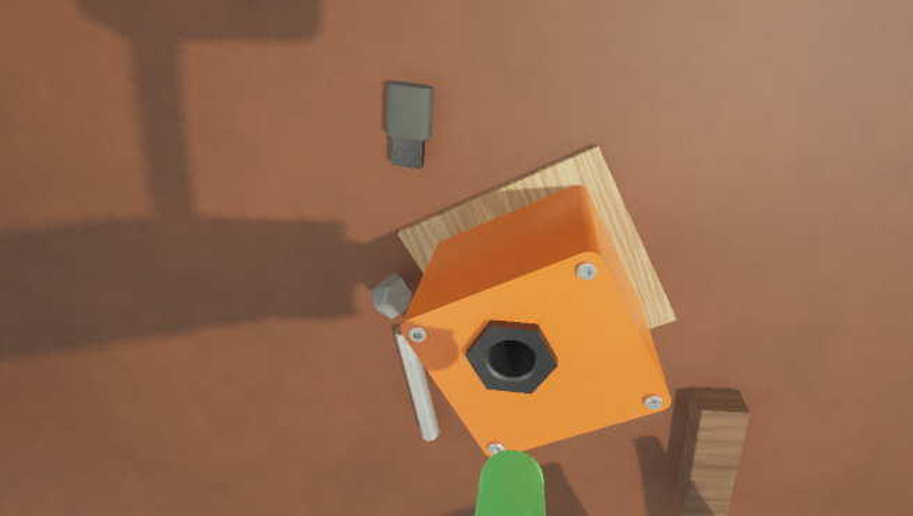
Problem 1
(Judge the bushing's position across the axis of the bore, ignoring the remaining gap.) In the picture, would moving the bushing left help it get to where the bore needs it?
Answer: Yes

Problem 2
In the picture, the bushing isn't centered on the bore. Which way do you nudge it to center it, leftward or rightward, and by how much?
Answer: Leftward, 2.7 mm

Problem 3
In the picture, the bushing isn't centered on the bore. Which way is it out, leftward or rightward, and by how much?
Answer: Rightward, 2.7 mm

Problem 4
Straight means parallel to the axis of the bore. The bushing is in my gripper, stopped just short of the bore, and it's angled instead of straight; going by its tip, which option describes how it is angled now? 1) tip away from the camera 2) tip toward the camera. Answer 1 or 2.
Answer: 1

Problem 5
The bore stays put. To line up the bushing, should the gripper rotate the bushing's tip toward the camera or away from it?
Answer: Rotate the tip 21° toward the camera.

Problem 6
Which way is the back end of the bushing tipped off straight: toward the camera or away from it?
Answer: The back end is tipped toward the camera.

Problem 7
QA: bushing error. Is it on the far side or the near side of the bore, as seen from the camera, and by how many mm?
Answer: Near side, 2.8 mm
